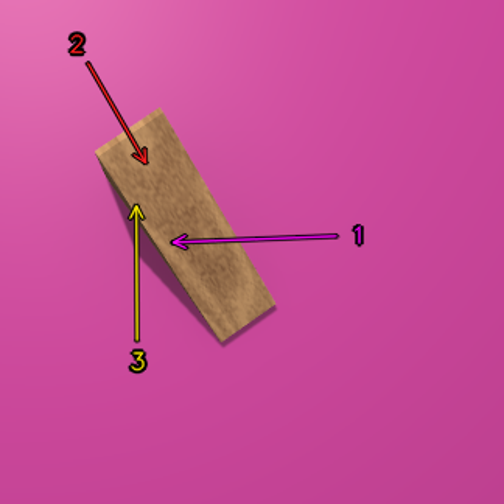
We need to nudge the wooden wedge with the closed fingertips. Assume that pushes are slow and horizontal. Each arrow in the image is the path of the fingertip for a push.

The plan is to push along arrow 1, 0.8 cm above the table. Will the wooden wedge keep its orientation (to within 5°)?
No.
